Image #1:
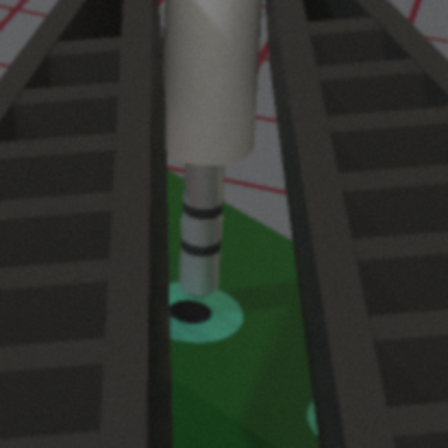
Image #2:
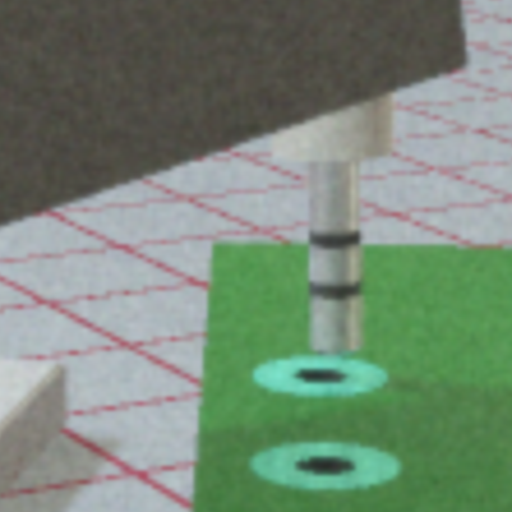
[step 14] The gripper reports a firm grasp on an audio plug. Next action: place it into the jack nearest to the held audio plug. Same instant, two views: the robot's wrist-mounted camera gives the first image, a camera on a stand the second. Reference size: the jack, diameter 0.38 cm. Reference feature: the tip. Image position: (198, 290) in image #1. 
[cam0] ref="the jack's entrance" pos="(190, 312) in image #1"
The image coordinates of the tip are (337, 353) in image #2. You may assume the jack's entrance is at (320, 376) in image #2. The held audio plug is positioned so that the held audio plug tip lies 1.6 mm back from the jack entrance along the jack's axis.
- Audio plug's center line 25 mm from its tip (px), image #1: (212, 22)
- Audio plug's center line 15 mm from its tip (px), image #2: (332, 136)
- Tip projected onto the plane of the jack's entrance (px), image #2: (336, 375)
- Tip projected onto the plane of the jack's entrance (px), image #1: (196, 306)
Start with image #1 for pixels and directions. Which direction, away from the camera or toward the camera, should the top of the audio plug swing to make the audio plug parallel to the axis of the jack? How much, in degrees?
Away, 0.4°
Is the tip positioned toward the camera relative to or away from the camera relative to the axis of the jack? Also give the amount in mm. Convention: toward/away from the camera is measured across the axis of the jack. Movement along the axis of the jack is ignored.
Away, 1.1 mm
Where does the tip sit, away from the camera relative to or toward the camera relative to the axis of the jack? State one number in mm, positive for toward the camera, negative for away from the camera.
-1.1
